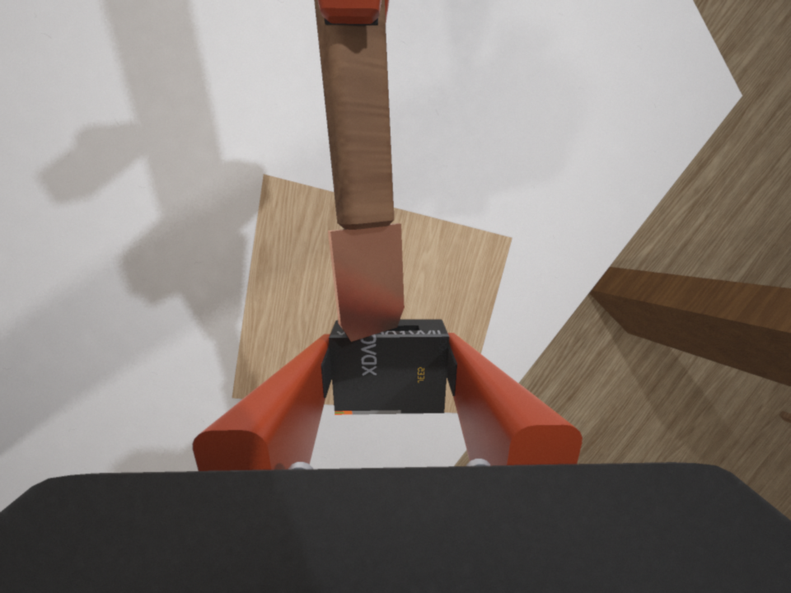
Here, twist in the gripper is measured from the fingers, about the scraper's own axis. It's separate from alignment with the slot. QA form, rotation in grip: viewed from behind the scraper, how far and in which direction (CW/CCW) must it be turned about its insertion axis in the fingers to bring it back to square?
31° CW
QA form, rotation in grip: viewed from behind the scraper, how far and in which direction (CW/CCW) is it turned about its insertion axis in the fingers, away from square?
31° CCW
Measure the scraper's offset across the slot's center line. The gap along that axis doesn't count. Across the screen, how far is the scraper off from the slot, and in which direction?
3.2 mm to the left
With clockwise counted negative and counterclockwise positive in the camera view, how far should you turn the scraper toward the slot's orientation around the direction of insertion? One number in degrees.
-31°
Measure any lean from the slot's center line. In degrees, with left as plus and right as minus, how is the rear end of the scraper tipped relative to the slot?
+3°
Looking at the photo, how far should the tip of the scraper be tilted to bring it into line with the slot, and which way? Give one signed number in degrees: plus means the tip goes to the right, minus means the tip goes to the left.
-3°
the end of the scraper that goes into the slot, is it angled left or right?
right
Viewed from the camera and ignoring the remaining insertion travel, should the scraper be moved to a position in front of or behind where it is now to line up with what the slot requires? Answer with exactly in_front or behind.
behind
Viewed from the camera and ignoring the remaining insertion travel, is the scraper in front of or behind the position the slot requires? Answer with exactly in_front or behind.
in_front
